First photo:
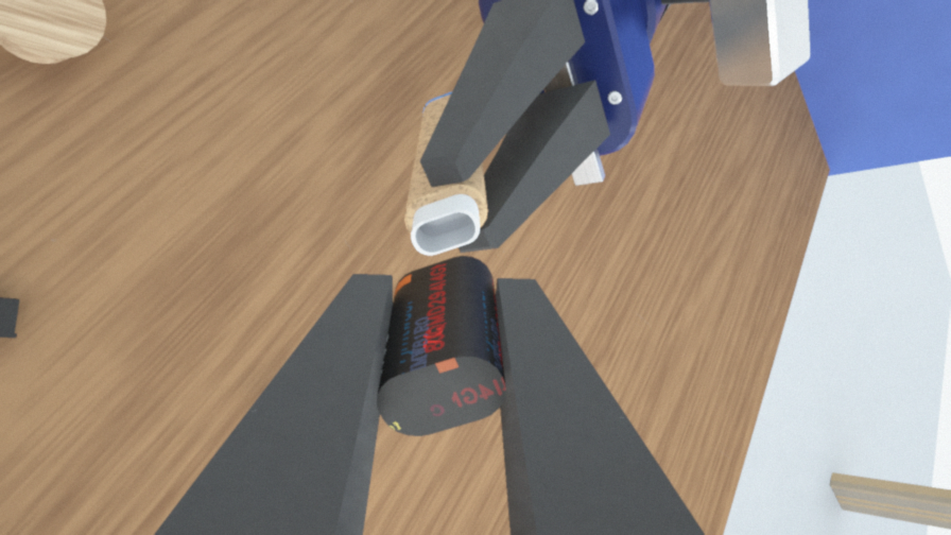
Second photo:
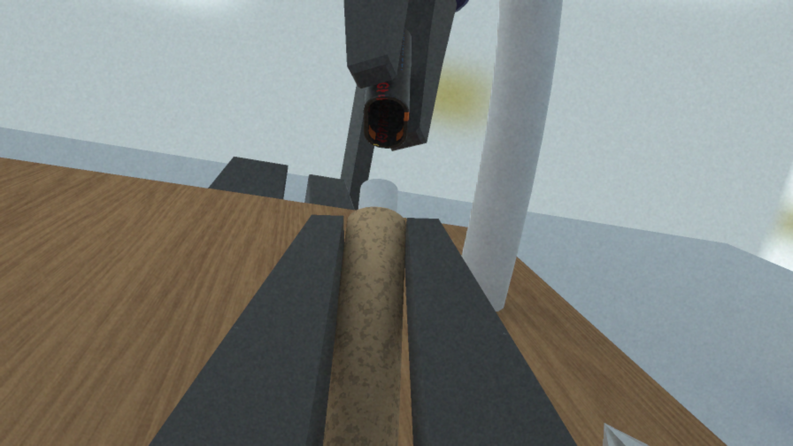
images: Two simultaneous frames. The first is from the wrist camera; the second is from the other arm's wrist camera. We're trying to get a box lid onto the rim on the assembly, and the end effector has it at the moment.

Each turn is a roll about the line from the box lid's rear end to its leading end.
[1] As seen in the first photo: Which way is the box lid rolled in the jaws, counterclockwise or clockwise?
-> Counterclockwise
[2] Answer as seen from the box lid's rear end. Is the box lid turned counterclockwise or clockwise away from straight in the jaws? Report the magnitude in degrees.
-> Counterclockwise, 22 deg
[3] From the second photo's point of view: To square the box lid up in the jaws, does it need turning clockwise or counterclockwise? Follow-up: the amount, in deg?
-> Counterclockwise, 22 deg
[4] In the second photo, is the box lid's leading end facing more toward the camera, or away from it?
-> Toward
